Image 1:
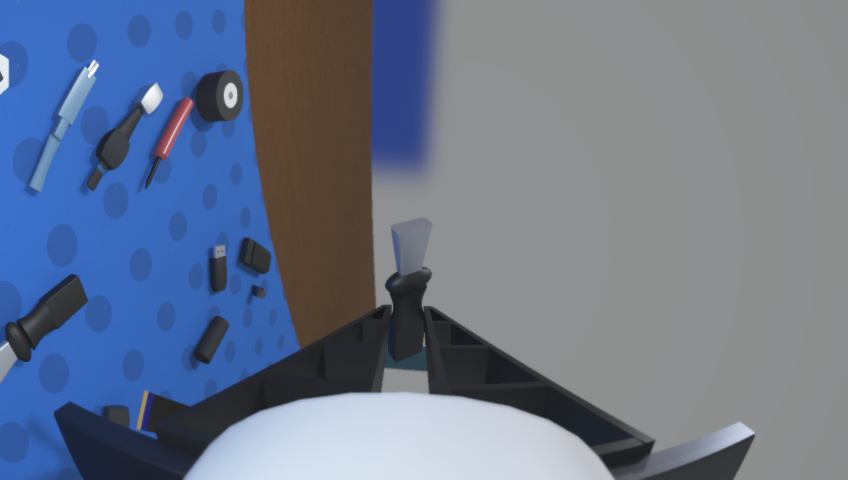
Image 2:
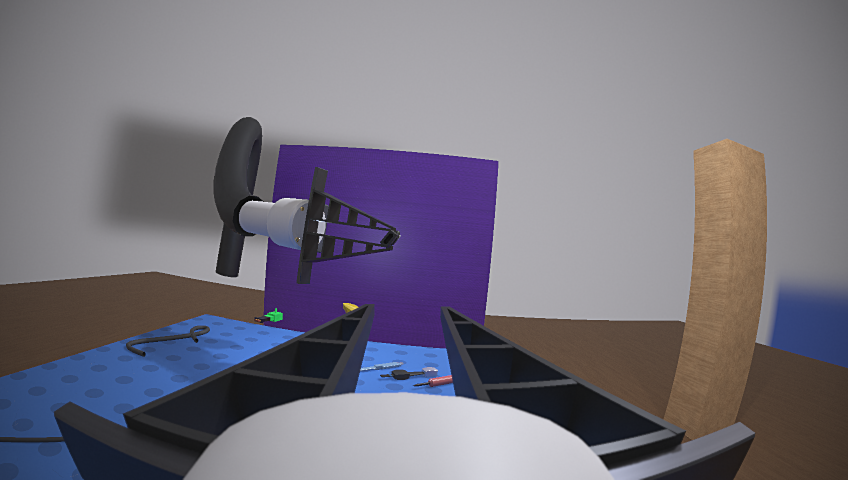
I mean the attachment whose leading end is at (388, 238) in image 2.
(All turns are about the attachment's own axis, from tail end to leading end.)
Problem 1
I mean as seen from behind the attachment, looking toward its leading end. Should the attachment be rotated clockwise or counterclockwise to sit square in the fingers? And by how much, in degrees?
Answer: clockwise, 30 degrees

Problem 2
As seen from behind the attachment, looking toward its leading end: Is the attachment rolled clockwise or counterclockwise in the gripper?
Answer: counterclockwise

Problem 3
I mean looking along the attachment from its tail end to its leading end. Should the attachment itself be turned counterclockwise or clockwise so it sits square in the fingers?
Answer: clockwise
